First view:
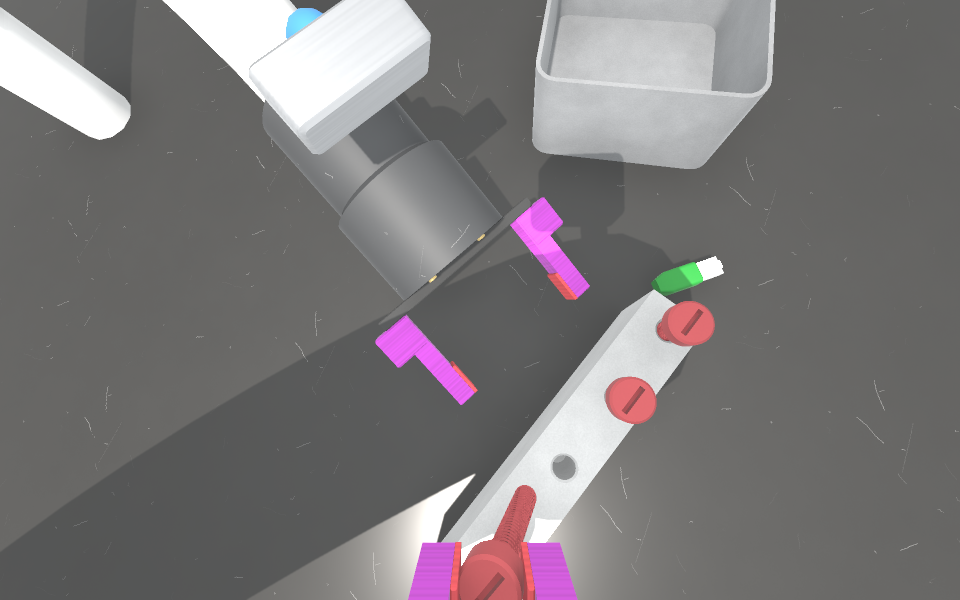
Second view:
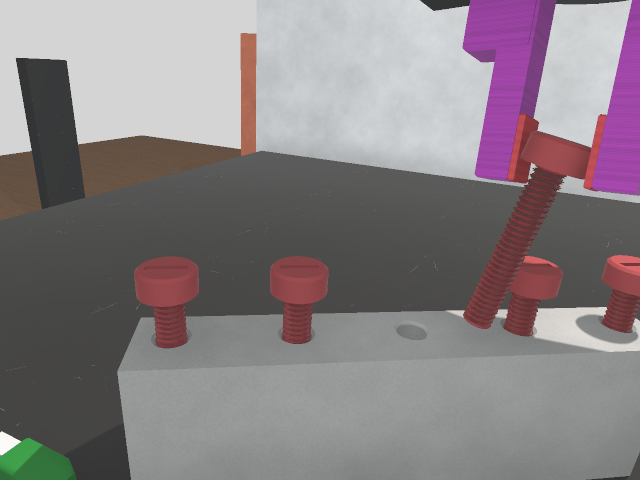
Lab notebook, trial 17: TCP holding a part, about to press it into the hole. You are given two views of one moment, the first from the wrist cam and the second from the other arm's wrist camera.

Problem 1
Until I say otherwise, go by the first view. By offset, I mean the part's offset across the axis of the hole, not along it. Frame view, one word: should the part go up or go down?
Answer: up
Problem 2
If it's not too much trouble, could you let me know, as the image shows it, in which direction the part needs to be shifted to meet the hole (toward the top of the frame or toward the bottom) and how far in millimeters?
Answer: Toward the top of the frame, 10.3 mm
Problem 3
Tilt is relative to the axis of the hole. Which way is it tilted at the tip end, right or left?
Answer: right
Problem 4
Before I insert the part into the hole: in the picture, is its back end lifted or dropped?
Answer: Dropped
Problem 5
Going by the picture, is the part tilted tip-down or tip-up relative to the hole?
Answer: tip-up
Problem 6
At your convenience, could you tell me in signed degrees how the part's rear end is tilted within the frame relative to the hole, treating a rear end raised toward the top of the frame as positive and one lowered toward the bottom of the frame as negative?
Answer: -7°
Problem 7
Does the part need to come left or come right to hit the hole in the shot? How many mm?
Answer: Right, 18.2 mm
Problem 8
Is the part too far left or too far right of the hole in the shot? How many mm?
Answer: Left, 18.2 mm
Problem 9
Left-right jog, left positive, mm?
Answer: -18.2 mm
